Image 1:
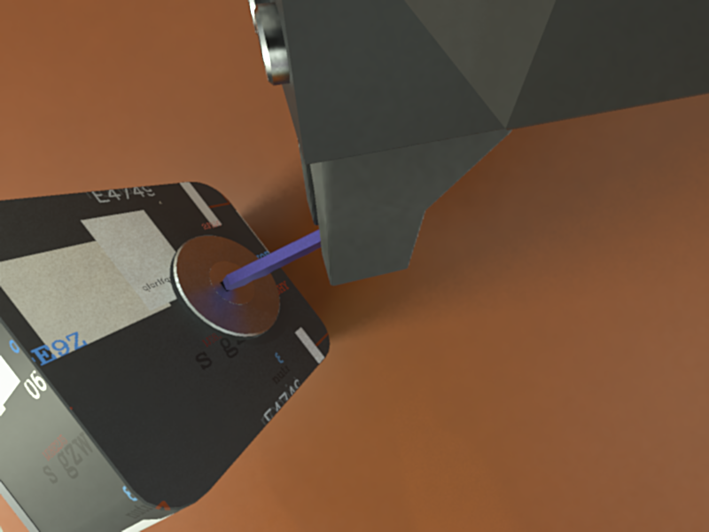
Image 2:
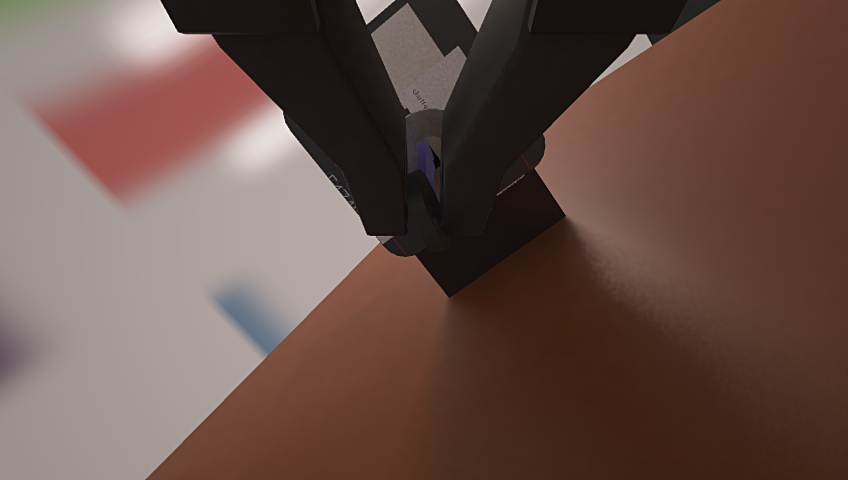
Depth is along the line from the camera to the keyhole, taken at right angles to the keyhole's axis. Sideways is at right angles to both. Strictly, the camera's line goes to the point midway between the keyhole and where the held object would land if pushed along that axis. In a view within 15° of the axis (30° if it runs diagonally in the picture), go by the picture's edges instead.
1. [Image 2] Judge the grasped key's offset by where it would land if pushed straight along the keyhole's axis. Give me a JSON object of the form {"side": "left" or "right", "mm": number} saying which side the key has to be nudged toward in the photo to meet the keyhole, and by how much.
{"side": "right", "mm": 2}
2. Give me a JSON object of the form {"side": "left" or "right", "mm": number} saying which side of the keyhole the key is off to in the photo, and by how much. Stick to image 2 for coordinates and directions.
{"side": "left", "mm": 2}
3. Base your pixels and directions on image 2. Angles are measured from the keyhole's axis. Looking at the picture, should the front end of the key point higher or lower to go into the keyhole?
lower
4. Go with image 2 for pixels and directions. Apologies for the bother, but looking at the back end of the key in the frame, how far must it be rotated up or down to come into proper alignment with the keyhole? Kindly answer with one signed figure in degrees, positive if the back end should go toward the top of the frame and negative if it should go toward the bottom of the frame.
+20.5°
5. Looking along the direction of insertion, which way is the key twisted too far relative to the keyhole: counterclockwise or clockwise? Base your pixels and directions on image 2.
clockwise
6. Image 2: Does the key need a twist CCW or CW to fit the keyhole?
It needs a 12.5° twist CCW.
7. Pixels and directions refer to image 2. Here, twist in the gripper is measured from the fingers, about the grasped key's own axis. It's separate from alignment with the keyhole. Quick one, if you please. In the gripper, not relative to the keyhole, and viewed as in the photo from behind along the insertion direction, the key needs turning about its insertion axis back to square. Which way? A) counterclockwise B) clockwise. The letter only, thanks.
B
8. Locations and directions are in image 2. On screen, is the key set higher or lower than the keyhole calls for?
higher
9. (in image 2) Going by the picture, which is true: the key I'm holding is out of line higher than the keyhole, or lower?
higher
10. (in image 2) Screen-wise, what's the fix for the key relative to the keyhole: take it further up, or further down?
Take it further down on the screen.
